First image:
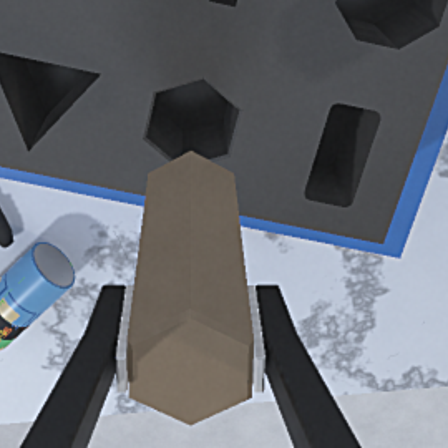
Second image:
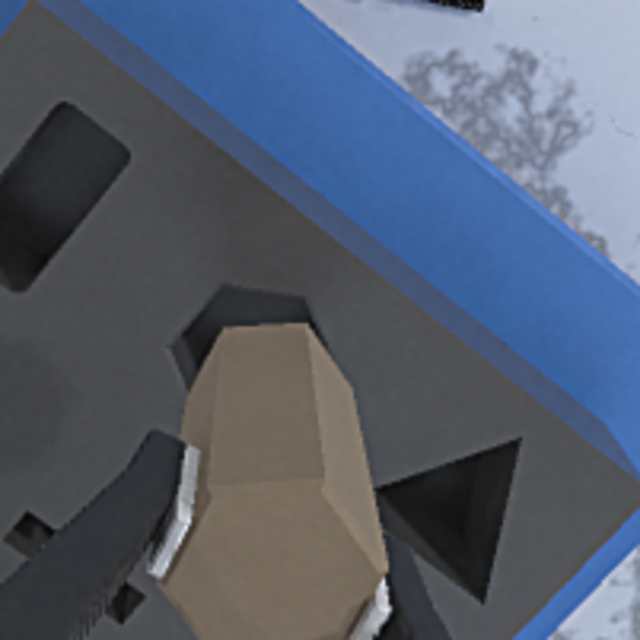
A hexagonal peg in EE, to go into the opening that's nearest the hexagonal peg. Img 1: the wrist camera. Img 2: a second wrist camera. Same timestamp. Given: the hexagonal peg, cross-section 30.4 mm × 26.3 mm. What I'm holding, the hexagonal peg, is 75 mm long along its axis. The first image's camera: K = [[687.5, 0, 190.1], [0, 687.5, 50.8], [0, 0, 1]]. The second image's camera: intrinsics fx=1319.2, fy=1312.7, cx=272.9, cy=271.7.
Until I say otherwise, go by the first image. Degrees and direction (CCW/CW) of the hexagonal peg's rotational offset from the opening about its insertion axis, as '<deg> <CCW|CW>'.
13 CCW

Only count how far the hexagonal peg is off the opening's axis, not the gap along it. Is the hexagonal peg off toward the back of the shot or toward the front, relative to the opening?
Toward the back

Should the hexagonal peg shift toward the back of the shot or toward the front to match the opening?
Toward the front
